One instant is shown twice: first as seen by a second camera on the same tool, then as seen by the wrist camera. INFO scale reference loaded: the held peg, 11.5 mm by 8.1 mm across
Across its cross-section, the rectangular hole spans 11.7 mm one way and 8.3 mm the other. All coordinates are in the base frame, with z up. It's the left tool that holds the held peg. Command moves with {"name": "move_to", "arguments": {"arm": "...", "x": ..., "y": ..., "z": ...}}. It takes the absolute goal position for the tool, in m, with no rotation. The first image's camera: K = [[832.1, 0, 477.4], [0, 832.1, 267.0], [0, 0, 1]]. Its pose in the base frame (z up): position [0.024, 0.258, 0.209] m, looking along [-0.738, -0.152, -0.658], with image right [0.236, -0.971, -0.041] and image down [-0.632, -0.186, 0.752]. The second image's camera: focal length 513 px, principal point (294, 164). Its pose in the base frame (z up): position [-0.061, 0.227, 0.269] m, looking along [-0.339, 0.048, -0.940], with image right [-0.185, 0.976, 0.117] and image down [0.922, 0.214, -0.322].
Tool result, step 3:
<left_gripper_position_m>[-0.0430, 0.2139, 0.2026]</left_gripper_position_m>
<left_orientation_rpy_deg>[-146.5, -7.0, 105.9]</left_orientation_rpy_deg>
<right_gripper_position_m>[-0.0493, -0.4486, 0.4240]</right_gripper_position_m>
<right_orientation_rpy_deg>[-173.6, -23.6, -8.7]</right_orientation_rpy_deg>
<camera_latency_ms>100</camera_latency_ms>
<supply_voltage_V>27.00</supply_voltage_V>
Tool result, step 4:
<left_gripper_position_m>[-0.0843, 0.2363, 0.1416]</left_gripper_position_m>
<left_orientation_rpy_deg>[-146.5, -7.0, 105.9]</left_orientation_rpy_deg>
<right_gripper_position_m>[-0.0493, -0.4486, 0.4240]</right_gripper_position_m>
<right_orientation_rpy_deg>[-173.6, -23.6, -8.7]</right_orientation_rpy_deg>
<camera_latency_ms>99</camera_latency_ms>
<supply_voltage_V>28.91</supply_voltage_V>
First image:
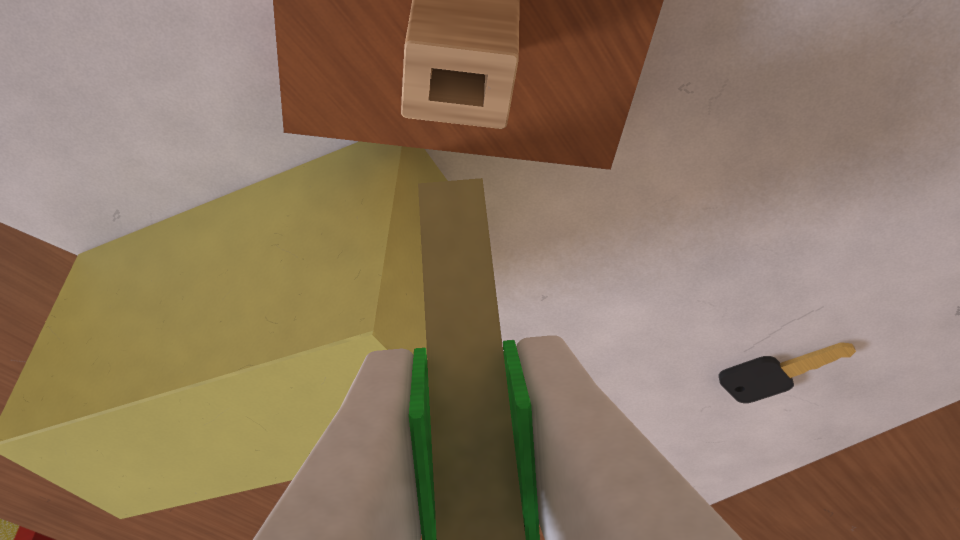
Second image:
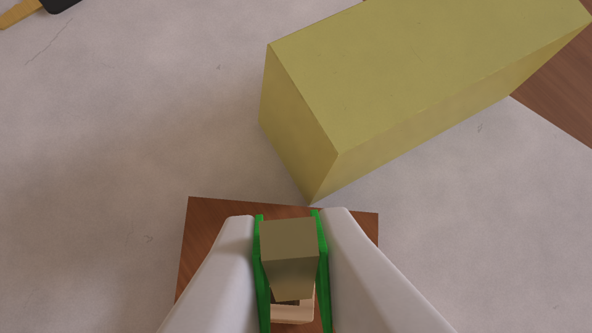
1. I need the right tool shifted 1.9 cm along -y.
{"name": "move_to", "arguments": {"arm": "right", "x": -0.0493, "y": -0.4676, "z": 0.4240}}

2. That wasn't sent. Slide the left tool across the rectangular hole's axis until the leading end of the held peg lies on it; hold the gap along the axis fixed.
{"name": "move_to", "arguments": {"arm": "left", "x": -0.0853, "y": 0.2369, "z": 0.1416}}
